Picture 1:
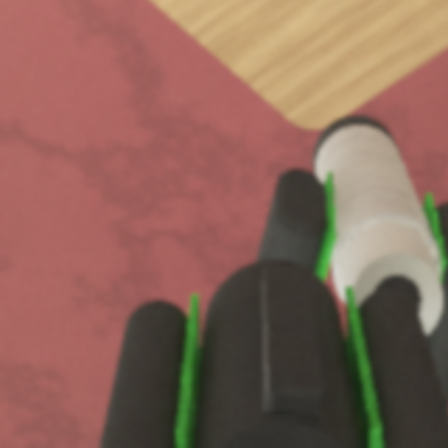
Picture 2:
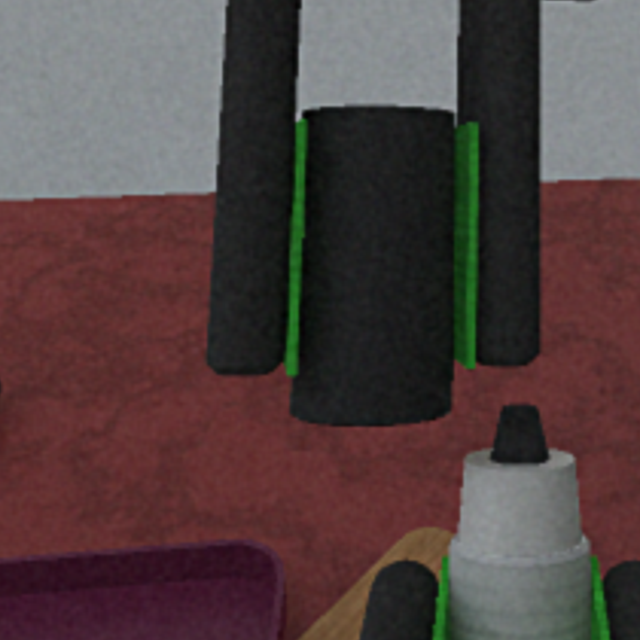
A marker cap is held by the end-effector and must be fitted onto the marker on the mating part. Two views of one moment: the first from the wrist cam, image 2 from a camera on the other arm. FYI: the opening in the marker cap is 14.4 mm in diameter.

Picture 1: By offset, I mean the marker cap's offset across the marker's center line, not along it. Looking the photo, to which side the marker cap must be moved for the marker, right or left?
Right
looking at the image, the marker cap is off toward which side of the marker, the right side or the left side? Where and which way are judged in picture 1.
the left side
